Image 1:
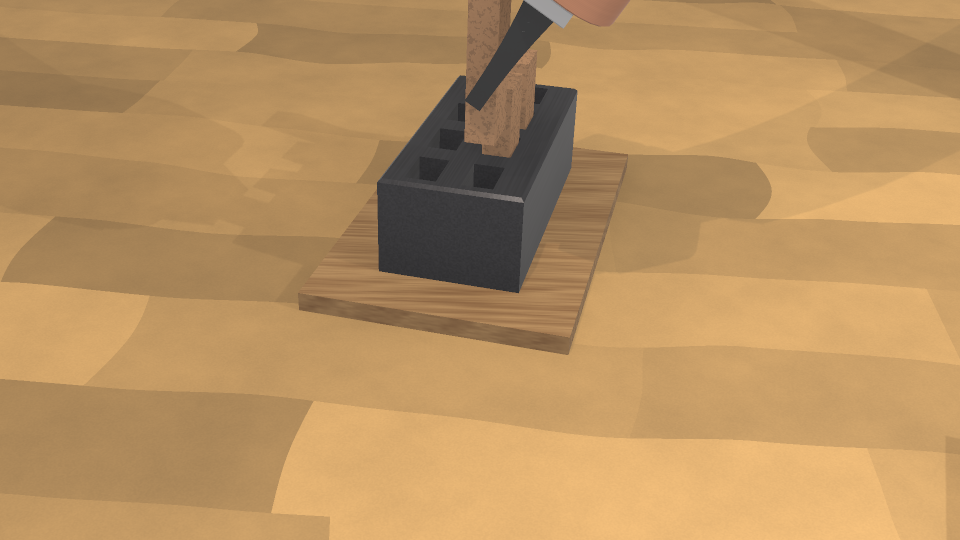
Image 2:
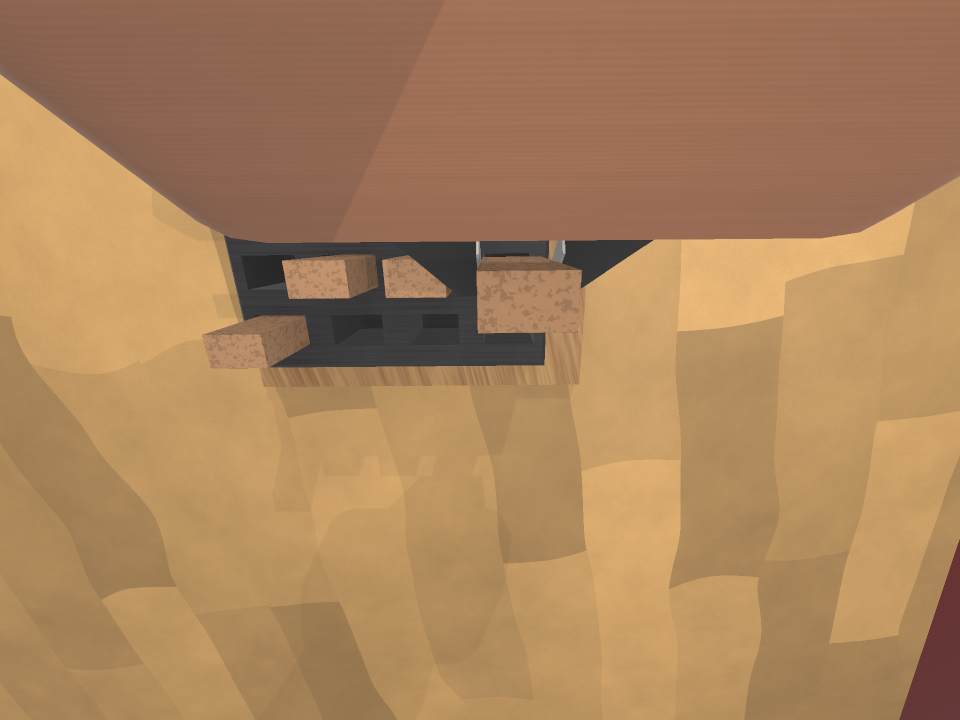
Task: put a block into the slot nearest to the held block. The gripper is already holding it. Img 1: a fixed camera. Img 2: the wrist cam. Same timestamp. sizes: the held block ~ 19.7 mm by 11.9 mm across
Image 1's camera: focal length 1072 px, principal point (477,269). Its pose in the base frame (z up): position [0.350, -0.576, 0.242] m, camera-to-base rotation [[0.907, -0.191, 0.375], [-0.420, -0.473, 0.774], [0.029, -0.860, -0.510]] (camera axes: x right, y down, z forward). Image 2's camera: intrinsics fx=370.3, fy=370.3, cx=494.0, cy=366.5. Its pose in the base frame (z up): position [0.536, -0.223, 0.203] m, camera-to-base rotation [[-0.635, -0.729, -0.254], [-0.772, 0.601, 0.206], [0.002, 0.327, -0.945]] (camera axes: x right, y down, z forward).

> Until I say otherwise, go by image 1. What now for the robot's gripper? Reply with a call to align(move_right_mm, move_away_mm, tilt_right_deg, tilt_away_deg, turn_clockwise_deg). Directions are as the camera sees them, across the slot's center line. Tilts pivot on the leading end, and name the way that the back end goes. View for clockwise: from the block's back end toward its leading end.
align(-0.1, 0.0, 0, 0, 0)
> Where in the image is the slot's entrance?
(483,176)
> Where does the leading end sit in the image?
(485,134)
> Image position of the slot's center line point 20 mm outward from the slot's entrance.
(484,130)
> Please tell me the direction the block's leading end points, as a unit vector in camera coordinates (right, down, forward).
[-0.03, 0.86, 0.52]
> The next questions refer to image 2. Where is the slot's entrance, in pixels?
(509,270)
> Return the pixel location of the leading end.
(511,274)
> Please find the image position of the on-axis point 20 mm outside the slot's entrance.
(511,275)
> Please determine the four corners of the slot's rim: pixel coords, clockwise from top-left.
(482,253), (536,252), (535,287), (483,287)
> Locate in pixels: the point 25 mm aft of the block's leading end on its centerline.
(516,282)
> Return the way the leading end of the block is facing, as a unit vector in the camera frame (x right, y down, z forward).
[-0.01, -0.32, 0.95]
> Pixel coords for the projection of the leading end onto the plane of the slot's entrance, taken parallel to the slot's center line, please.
(509,270)
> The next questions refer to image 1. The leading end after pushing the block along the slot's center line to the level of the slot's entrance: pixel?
(483,176)
